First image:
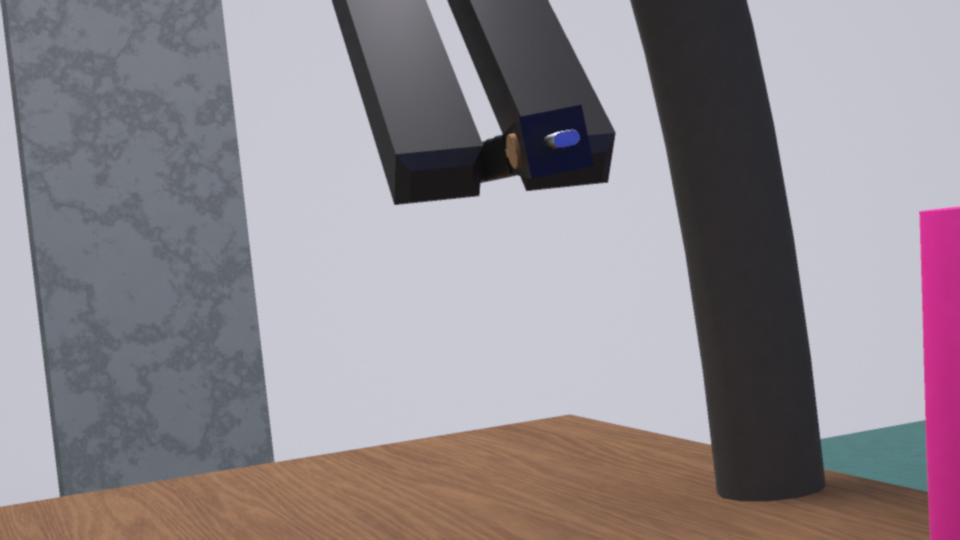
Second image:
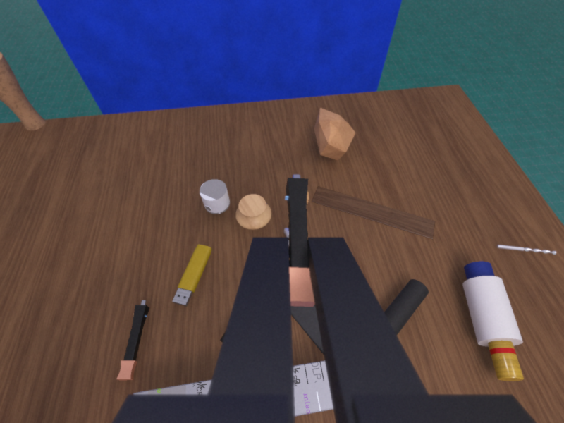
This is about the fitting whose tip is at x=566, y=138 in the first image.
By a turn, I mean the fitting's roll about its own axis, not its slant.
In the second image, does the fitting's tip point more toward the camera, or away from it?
away

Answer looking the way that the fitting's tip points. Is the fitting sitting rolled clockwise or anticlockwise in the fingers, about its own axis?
clockwise

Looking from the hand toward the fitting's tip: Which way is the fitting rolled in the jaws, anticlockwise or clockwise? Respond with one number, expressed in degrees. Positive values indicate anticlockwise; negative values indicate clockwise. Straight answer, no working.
-6
